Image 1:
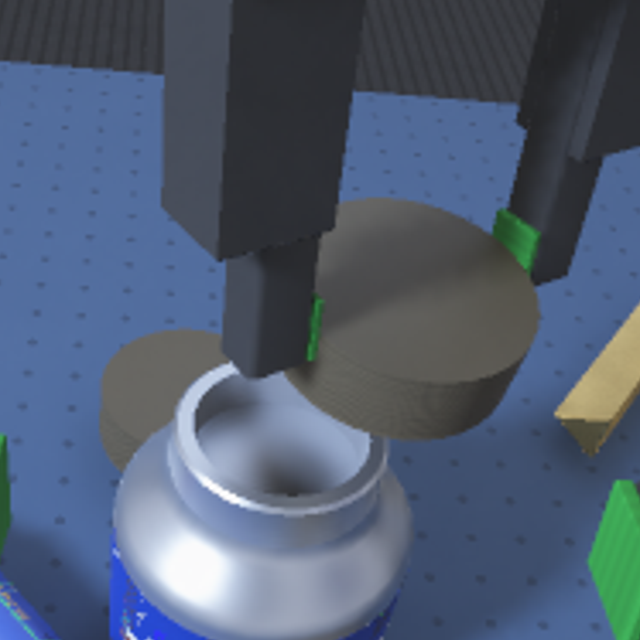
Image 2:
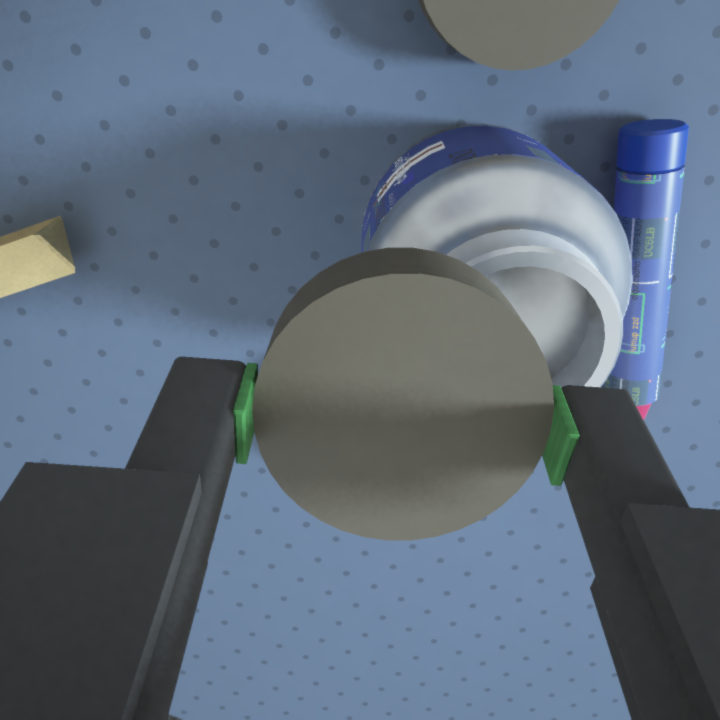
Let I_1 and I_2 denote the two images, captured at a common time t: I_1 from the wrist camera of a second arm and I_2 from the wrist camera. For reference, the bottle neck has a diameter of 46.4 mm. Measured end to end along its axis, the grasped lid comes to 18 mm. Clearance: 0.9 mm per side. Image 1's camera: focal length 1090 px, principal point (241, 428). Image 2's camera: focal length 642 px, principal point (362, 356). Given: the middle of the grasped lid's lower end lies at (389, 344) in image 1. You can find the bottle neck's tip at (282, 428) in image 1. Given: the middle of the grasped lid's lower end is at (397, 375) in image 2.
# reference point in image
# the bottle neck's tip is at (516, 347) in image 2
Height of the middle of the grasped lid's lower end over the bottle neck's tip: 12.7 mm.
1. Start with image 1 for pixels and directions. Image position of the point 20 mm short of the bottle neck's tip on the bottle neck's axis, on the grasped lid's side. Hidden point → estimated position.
(295, 359)

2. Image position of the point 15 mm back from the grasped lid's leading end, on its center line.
(408, 295)

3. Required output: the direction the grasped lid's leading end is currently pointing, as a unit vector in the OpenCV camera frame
[-0.16, 0.62, 0.77]

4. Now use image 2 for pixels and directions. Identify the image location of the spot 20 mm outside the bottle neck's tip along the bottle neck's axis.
(537, 397)

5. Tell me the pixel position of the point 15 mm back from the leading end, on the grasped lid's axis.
(401, 410)

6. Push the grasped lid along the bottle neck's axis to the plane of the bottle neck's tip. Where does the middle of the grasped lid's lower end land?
(395, 346)

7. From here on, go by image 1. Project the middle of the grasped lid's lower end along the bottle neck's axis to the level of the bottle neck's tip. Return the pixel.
(377, 386)

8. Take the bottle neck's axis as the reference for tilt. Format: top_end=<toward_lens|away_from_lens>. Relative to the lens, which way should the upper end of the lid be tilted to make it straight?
top_end=away_from_lens

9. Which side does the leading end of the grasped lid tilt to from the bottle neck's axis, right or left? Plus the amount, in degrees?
Left, 4 degrees

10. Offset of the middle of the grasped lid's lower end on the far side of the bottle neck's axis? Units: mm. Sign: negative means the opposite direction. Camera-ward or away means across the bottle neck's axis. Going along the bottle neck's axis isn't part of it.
+20

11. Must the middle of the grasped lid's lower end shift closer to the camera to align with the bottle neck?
Yes

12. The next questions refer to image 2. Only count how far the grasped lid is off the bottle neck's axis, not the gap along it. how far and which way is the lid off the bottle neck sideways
26 mm left
